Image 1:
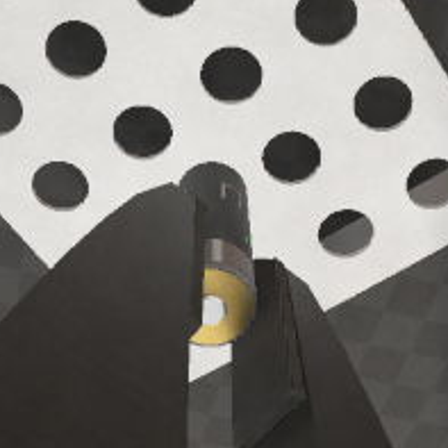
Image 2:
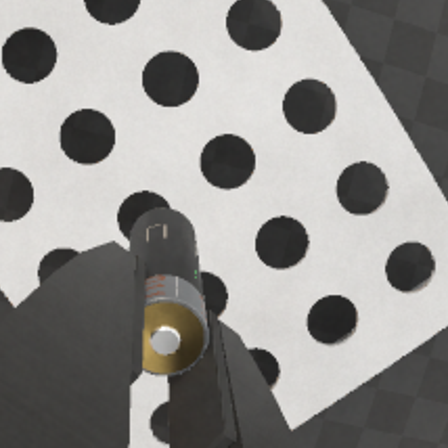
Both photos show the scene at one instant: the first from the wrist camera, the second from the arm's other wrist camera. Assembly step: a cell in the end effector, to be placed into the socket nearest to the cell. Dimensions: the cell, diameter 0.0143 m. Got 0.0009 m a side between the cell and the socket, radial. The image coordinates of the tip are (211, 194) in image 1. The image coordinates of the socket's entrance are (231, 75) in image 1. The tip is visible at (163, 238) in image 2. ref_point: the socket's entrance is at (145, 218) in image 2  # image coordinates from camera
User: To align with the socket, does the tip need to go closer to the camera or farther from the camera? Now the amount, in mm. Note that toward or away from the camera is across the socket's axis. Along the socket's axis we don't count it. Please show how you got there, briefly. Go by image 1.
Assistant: Tip at (211, 194), socket at (231, 75)
Gap along the axis ≈ 55.3 mm
Pushed straight in, it lands at (217, 90)
Its miss has a component of 15.6 px farther from the camera
Scale that way ≈ 3.62 px/mm
Offset = 15.6 / 3.62 = 4.3 mm
So: closer, 4.3 mm
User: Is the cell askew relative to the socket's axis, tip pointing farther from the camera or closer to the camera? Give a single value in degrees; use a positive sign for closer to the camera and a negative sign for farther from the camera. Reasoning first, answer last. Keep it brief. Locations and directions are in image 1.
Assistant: Tip at (211, 194)
50 mm back along its center line: (209, 307)
If it were straight, that would be at (204, 349)
The difference has a component of 39.8 px closer to the camera
At about 5.17 px/mm, that's 39.8 / 5.17 = 7.7 mm
Its tail end leans asin(7.7 / 50) = 9° that way, so its tip points farther from the camera
So: -9
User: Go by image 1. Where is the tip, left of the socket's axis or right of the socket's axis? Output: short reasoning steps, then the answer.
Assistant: Tip at (211, 194), socket at (231, 75)
Gap along the axis ≈ 55.3 mm
Pushed straight in, it lands at (217, 90)
Its miss has a component of 13.9 px left
Scale that way ≈ 3.91 px/mm
Offset = 13.9 / 3.91 = 3.6 mm
So: left
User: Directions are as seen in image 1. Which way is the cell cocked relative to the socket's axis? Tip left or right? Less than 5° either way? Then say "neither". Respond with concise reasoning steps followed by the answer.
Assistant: Tip at (211, 194)
50 mm back along its center line: (209, 307)
If it were straight, that would be at (204, 349)
The difference has a component of 4.4 px right
At about 6.52 px/mm, that's 4.4 / 6.52 = 0.7 mm
Its tail end leans asin(0.7 / 50) = 1° that way, so its tip points left
So: neither
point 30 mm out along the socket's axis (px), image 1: (230, 124)
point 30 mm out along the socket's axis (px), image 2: (145, 237)
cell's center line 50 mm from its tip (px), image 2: (165, 338)
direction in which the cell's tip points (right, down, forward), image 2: [0.00, -0.39, 0.92]
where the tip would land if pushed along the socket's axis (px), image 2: (158, 204)
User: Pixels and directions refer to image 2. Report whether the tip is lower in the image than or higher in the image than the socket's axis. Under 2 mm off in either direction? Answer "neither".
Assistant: higher
